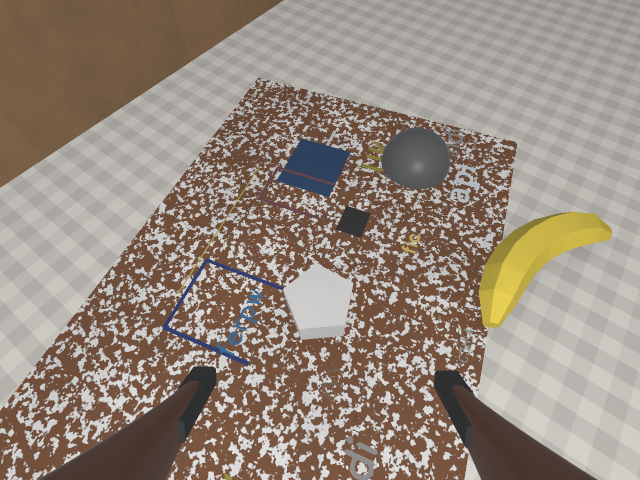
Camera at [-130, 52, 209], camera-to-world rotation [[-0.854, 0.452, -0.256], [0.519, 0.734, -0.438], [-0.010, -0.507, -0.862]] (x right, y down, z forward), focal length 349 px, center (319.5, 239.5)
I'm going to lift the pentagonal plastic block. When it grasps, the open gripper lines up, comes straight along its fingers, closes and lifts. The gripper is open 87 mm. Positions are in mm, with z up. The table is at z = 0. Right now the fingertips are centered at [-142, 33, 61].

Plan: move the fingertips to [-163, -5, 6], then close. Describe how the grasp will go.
It's held firmly, and lifts cleanly.

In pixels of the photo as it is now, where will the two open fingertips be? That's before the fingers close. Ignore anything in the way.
[248, 315] and [393, 317]

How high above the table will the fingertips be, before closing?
6 mm

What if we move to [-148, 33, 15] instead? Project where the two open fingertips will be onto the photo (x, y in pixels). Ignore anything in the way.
[250, 384] and [418, 387]

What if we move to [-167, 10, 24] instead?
[261, 324] and [424, 326]

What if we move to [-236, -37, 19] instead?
[324, 212] and [457, 213]

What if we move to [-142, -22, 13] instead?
[201, 305] and [349, 307]

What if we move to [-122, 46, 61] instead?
[179, 439] and [415, 444]

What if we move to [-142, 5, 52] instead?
[198, 324] and [388, 326]

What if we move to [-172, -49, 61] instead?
[209, 203] and [374, 205]
